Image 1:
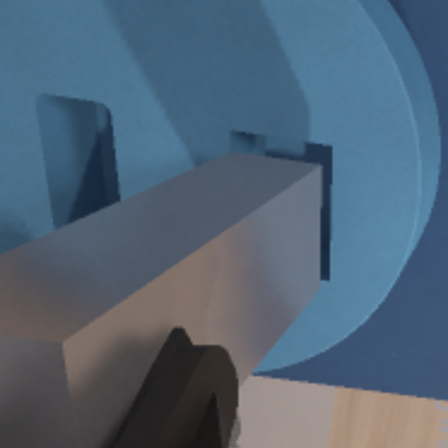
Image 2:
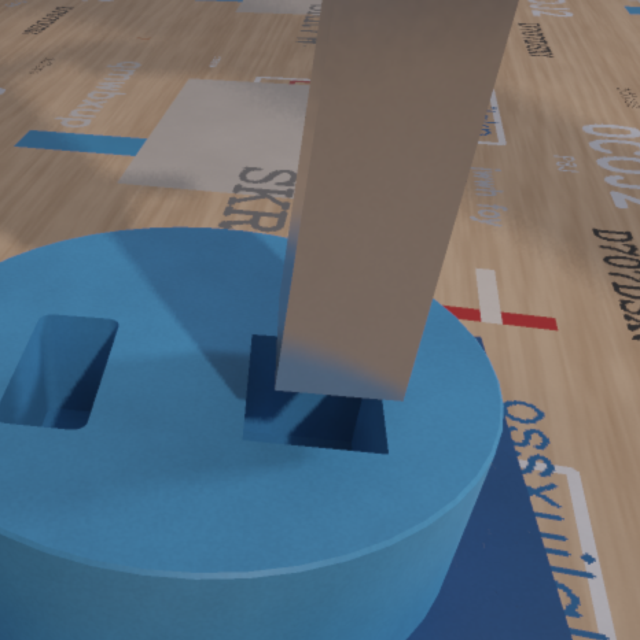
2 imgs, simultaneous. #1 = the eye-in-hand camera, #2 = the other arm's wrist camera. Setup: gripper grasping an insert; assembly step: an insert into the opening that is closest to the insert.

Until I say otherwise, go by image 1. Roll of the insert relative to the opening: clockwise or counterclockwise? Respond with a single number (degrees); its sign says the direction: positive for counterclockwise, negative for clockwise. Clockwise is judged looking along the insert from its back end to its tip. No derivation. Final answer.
0

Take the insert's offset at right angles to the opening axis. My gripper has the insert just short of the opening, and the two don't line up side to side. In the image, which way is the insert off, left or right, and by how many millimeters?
Right, 2.1 mm

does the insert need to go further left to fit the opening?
yes

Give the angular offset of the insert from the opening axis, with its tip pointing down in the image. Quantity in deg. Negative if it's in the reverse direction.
0

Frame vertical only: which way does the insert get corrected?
Toward the top

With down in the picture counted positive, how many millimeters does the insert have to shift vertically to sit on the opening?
-1.0 mm

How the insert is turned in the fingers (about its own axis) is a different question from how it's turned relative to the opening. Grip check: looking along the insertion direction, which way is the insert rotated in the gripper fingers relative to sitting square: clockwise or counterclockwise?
Clockwise

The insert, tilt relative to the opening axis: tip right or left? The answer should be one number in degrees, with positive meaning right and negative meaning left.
0

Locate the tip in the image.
[277, 223]

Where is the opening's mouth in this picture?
[281, 209]

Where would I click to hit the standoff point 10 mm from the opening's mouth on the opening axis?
[268, 219]

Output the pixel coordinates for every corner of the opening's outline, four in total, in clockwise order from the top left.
[229, 129], [332, 145], [329, 281], [234, 268]

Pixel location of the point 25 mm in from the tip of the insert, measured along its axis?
[238, 254]

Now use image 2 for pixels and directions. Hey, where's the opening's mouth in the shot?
[313, 388]

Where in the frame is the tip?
[335, 345]

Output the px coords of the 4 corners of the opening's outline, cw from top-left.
[251, 334], [375, 343], [388, 454], [242, 440]

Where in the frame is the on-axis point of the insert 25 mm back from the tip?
[363, 208]

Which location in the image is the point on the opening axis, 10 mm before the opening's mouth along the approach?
[322, 342]

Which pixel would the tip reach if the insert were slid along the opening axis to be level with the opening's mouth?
[325, 391]

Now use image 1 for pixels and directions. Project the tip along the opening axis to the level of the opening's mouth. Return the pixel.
[290, 212]

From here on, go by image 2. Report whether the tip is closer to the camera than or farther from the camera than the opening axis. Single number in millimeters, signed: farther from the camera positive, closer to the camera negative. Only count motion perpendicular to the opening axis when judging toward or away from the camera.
-0.4

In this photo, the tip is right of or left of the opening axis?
right

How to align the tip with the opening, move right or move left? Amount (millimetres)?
2.3 mm left
